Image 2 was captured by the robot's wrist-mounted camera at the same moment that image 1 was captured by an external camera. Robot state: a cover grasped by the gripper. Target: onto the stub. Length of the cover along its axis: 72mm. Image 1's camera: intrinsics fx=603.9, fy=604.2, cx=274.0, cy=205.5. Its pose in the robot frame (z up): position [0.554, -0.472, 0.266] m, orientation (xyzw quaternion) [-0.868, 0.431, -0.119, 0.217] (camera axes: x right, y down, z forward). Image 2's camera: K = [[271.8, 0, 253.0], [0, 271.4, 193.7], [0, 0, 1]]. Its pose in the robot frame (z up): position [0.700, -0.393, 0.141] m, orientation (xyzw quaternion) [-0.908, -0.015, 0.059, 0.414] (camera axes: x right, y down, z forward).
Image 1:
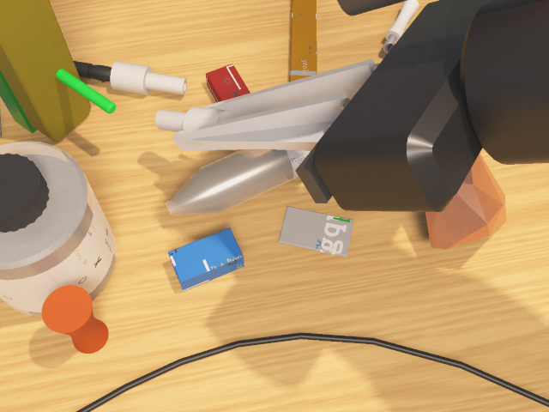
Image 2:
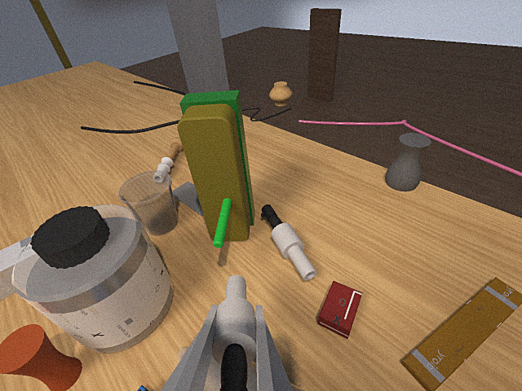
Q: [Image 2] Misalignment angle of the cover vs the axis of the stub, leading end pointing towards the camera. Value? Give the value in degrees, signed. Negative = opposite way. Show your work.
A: If it were straight, the cover would be seen about 60° from end-on
It's seen about 34° from end-on
Its back end leans 60 - 34 = 26° towards the camera, so its leading end points away from the camera
Answer: -26
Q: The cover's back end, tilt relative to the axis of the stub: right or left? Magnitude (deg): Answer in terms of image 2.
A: right, 2°
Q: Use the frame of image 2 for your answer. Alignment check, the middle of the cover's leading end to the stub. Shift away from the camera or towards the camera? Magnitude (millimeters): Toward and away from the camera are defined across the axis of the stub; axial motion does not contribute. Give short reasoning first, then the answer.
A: Image 2: leading end at [236, 283], stub at [217, 245]
Image 1: leading end at [161, 119], stub at [112, 109]
Let g be the gap along the axis, d the offset away from image 2's camera, and s the offset to the right in image 2
s ≈ 13.7 mm
In image 2 it looks 17.1 mm out along the axis: 0.8 g + 0.6 d - 0.03 s = 17.1
In image 1 it looks -9.8 mm across the axis (down is positive): 0.62 d - 0.79 s = -9.8
Solving: g = 20.7 mm, d = 1.6 mm
Answer: towards, 1.6 mm
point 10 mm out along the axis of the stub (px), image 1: [127, 119]
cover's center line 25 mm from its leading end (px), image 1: [198, 124]
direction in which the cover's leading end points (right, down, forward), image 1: [-0.82, -0.18, 0.55]
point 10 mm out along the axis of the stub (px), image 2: [214, 260]
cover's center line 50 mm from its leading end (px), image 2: [234, 367]
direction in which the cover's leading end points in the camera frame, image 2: [-0.05, -0.28, 0.96]
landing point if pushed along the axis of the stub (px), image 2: [240, 251]
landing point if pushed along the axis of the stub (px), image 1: [132, 100]
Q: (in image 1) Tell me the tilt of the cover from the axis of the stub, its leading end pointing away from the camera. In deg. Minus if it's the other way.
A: 19
